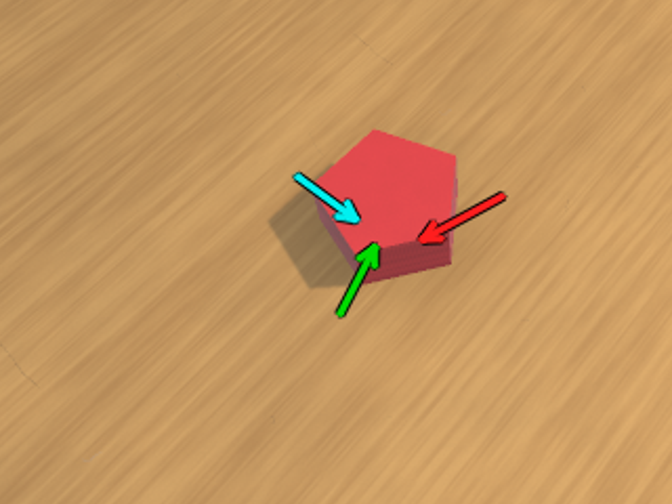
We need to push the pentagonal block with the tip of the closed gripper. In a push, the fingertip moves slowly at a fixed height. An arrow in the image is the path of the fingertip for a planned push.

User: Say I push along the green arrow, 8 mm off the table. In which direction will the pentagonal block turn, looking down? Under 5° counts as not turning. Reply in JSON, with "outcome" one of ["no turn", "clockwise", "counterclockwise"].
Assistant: {"outcome": "no turn"}

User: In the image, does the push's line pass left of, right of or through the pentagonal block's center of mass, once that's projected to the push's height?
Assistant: Through it

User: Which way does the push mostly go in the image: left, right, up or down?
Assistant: up

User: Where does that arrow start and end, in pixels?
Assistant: From [340, 313] to [374, 247]
